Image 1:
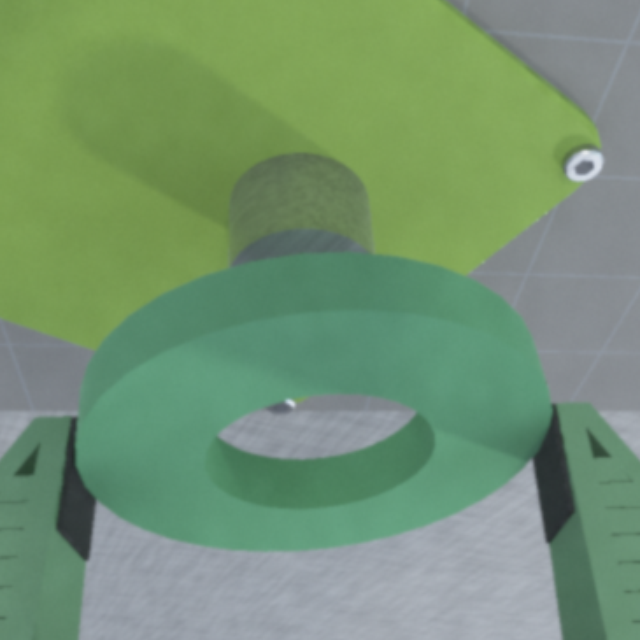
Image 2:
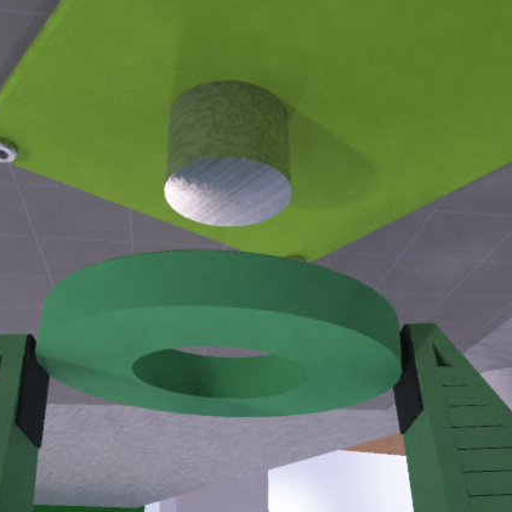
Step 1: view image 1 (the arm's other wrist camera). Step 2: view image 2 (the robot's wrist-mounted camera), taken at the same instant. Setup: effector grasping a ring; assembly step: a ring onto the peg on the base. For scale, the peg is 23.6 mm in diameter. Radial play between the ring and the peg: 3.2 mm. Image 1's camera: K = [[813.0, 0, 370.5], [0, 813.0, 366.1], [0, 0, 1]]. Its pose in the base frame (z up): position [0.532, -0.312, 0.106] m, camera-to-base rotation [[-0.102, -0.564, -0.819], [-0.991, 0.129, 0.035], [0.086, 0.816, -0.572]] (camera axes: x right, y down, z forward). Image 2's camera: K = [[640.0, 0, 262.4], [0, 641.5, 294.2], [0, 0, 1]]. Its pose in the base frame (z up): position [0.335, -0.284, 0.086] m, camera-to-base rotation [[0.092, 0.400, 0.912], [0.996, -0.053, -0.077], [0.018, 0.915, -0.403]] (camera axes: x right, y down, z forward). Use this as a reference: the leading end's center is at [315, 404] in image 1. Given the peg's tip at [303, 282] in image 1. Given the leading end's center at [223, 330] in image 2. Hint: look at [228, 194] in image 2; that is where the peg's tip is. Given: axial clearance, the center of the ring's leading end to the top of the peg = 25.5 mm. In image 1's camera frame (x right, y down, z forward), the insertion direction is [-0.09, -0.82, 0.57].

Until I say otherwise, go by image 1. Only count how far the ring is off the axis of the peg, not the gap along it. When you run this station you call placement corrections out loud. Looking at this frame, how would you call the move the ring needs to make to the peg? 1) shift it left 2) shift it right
1
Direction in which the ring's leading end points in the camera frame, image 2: [0.03, -0.91, 0.41]
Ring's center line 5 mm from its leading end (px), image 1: [319, 436]
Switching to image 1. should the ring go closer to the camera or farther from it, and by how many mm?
farther from the camera, 3.8 mm
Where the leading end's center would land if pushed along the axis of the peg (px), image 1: [308, 265]
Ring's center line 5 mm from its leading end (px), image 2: [221, 357]
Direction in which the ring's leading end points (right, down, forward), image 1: [-0.13, -0.81, 0.57]
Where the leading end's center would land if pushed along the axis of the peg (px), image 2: [224, 205]
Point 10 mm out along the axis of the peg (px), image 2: [228, 242]
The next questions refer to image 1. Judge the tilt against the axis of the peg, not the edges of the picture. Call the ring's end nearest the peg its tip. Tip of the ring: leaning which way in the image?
Left
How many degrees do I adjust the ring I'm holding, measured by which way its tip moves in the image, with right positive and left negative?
3°
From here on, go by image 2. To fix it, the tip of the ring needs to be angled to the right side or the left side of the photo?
It needs to be angled to the left side.
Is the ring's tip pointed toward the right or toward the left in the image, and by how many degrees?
Toward the right, 3°
